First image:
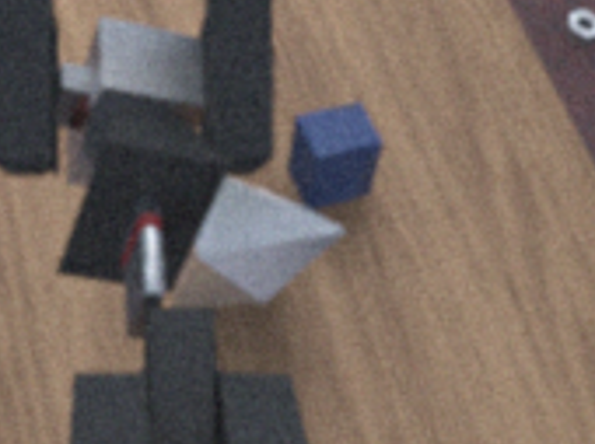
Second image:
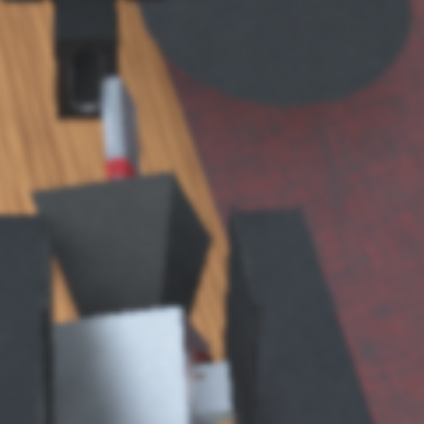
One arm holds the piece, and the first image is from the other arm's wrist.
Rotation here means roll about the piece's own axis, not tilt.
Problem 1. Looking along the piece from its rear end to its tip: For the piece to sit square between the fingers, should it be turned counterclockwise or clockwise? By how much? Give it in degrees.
15.6° clockwise
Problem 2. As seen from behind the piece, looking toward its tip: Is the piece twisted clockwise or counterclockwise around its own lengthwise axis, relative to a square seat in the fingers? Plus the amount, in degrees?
15.6° counterclockwise
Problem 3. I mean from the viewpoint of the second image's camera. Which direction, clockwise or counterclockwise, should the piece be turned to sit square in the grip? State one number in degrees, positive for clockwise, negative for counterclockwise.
15.6
